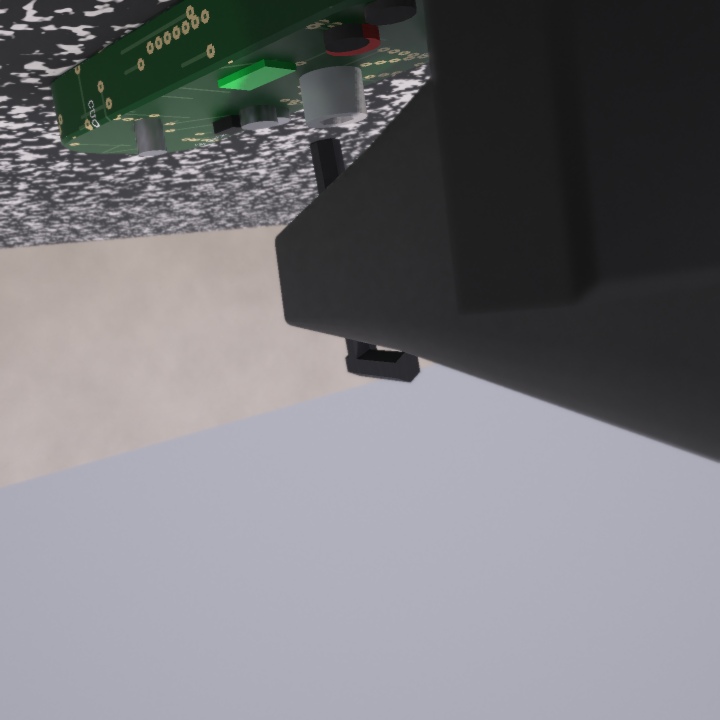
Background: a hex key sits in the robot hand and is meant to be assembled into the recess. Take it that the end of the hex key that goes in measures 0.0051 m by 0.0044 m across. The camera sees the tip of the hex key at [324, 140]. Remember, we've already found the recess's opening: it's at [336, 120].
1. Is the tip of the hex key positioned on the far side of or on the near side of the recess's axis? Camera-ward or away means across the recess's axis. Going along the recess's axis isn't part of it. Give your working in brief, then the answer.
Tip at [324, 140], recess at [336, 120]
Gap along the axis ≈ 2.4 mm
Pushed straight in, it lands at [322, 125]
Its miss has a component of 3.0 px to the far side
Scale that way ≈ 1.21 px/mm
Offset = 3.0 / 1.21 = 2.5 mm
=> Far side

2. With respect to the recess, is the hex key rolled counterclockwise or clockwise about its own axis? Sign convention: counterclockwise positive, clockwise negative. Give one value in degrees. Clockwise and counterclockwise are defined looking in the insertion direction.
16

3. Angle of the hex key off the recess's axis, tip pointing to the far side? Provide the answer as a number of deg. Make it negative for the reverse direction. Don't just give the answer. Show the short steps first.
If it were straight, the hex key would be seen about 80° from end-on
It's seen about 83° from end-on
Its tail end leans 83 - 80 = 3° to the far side, so its tip points to the near side
=> -3

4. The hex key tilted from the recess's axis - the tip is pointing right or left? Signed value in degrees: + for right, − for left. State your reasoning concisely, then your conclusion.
Tip at [324, 140]
30 mm back along its center line: [356, 318]
If it were straight, that would be at [351, 320]
The difference has a component of 5.5 px right
At about 5.85 px/mm, that's 5.5 / 5.85 = 0.9 mm
Its tail end leans asin(0.9 / 30) = 2° that way, so its tip points left
=> -2

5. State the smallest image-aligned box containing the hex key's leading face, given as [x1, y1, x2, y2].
[310, 137, 338, 143]

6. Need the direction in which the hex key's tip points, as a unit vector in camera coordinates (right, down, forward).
[-0.18, -0.97, -0.16]
